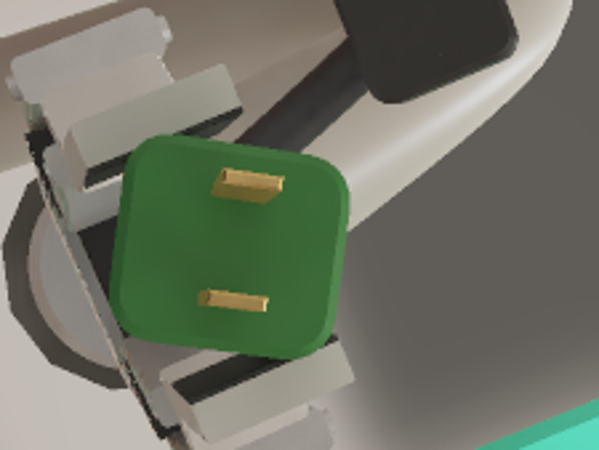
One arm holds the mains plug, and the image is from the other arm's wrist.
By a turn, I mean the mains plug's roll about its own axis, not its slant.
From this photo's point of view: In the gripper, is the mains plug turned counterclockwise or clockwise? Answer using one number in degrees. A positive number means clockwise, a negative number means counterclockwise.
31

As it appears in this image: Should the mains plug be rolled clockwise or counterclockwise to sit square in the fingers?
counterclockwise

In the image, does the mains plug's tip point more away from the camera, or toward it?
toward

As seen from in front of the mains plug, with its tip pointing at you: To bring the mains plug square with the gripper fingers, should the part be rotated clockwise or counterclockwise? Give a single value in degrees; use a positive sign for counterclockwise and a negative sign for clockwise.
31
